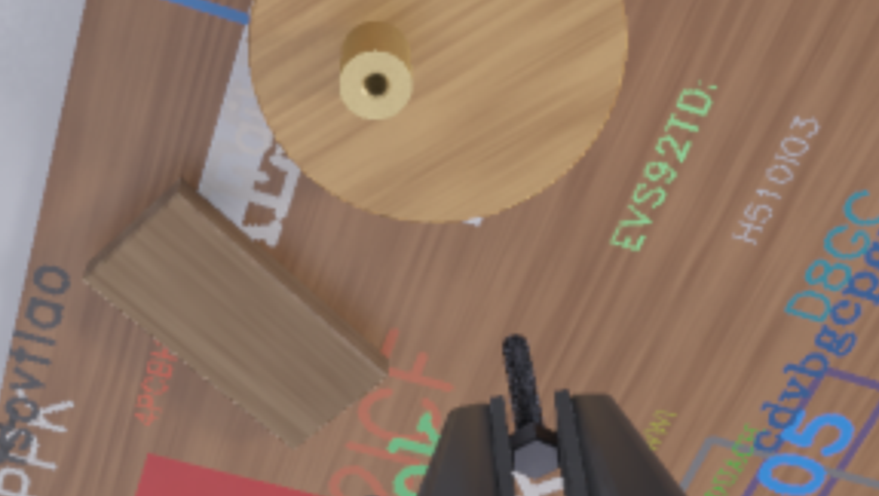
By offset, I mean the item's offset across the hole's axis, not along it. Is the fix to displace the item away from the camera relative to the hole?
Yes
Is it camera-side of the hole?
Yes.
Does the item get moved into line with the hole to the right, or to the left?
left
